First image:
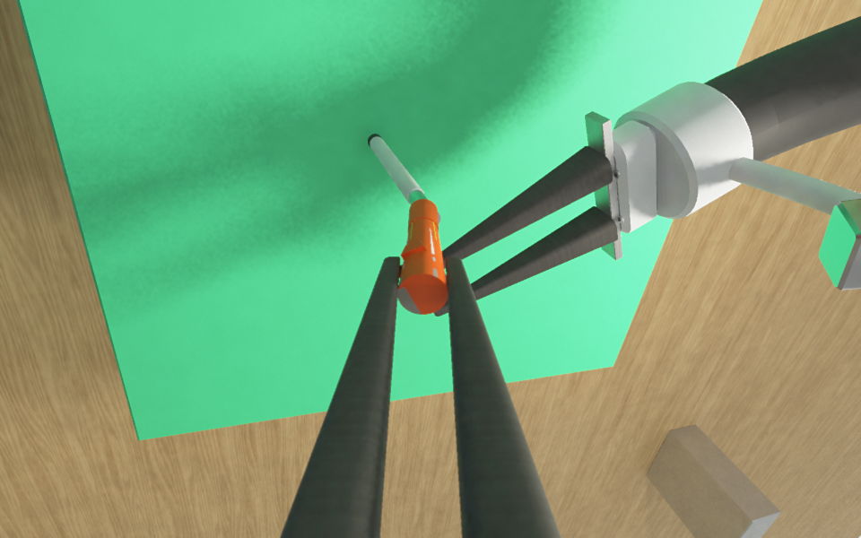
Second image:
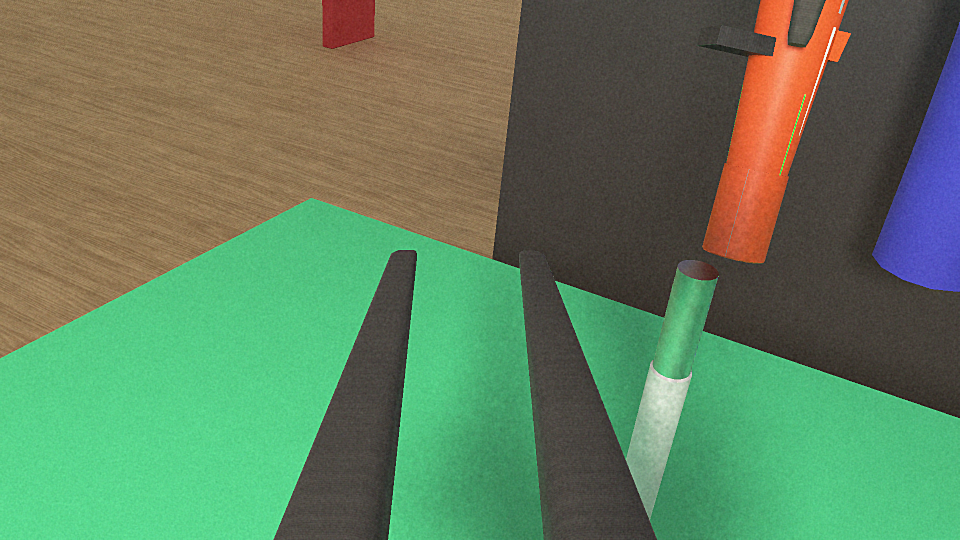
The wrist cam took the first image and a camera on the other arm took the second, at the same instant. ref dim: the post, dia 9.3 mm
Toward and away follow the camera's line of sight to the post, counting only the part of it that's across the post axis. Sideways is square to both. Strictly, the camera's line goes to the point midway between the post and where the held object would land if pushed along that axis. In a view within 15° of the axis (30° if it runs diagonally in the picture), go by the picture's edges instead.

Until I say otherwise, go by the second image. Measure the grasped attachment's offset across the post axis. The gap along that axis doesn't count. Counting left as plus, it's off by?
-6.4 mm

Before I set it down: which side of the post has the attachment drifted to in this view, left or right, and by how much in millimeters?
Right, 6.4 millimeters

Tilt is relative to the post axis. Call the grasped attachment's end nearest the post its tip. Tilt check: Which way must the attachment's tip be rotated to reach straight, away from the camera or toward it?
The tip must be rotated 18° away from the camera.

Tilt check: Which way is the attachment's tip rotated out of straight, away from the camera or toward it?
The tip is rotated 18° toward the camera.

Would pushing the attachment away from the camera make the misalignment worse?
Yes
